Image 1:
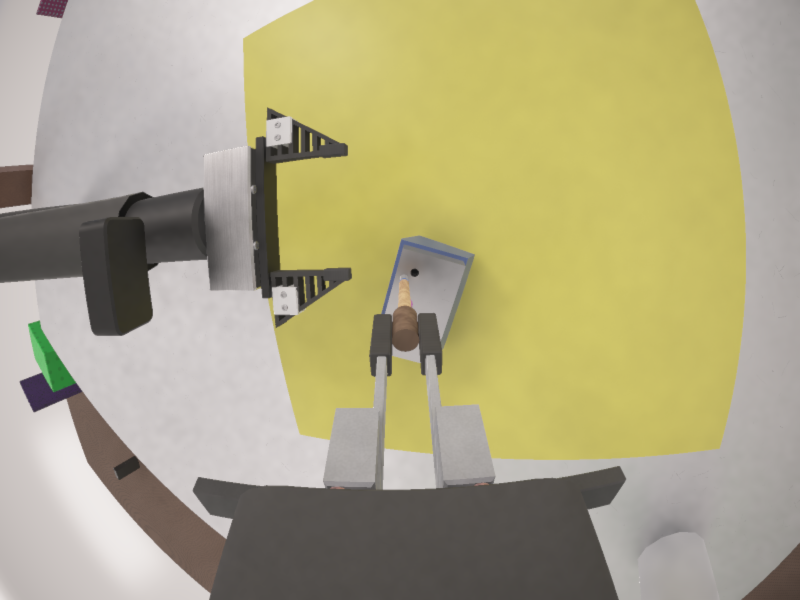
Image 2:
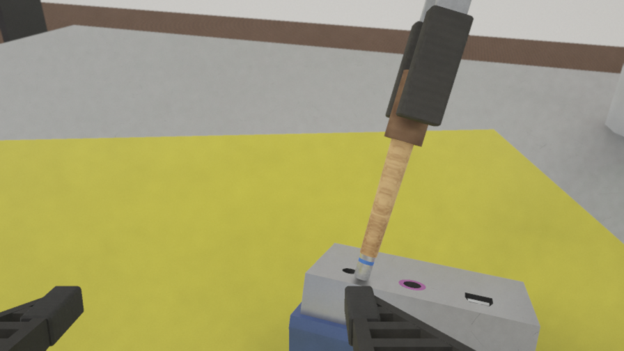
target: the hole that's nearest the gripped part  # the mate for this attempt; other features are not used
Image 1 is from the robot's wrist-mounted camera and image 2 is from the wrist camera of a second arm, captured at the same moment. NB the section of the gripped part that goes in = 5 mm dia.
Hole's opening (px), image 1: (414, 272)
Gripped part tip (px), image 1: (403, 278)
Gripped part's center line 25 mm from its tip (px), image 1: (404, 297)
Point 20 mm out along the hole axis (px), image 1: (413, 282)
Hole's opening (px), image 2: (349, 271)
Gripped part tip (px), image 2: (361, 277)
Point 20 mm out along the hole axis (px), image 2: (358, 213)
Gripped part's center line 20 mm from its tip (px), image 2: (379, 218)
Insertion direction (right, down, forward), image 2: [-0.12, 0.98, 0.16]
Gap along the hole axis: 0.5 mm
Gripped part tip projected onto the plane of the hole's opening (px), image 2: (361, 279)
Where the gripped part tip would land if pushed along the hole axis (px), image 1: (403, 277)
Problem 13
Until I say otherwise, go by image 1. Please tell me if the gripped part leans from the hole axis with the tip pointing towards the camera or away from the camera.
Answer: Towards
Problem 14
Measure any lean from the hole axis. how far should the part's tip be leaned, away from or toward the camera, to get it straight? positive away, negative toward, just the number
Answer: +8°
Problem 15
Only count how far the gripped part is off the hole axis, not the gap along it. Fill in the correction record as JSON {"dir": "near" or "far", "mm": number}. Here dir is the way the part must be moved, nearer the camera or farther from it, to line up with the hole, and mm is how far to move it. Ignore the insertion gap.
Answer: {"dir": "near", "mm": 4.1}
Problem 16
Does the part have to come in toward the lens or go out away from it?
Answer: in
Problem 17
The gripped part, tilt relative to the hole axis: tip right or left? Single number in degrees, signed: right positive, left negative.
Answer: -5
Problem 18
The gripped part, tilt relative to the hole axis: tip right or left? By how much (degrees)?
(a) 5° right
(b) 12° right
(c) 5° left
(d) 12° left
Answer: c
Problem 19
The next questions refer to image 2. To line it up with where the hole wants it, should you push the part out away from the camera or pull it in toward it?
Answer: Push out
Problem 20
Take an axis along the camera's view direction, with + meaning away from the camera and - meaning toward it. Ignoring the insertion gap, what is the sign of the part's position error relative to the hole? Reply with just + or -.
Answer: -
